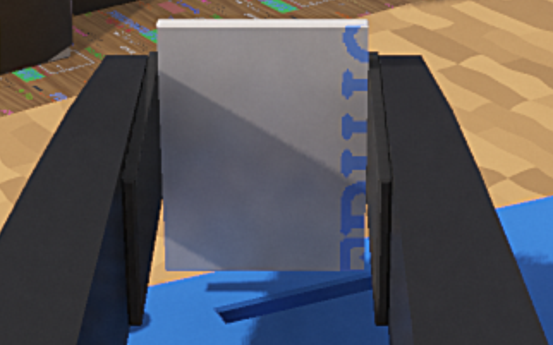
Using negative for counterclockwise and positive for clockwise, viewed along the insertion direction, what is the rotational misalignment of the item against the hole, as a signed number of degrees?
+25°
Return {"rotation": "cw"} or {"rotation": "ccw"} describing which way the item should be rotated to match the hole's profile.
{"rotation": "ccw"}
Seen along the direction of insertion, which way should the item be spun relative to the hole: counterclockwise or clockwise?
It should be spun counterclockwise.
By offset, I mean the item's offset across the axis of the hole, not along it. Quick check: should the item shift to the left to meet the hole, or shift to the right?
It should shift to the right.
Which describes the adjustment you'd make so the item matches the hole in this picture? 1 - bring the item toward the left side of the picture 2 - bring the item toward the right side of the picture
2
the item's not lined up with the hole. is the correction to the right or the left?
to the right
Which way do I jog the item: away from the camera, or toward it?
toward
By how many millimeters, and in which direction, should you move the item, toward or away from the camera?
0.9 mm toward the camera
